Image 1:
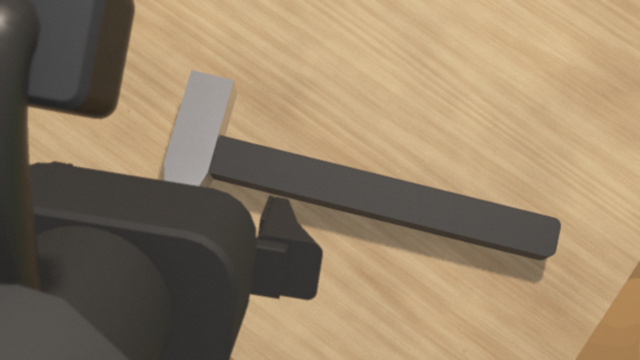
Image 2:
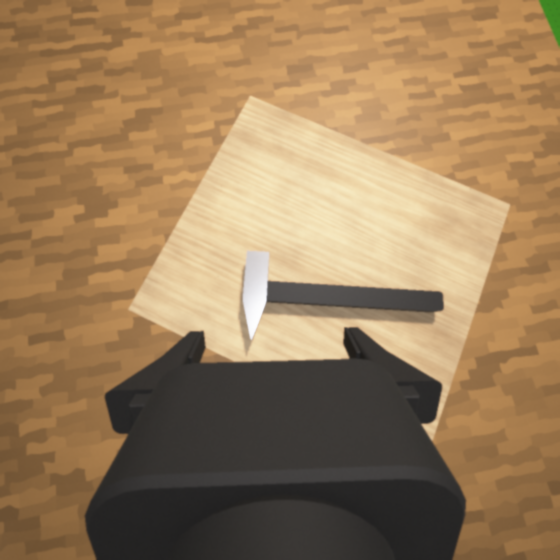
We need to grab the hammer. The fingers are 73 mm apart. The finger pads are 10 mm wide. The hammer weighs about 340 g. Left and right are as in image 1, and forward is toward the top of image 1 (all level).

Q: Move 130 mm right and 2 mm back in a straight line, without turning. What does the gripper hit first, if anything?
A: Nothing
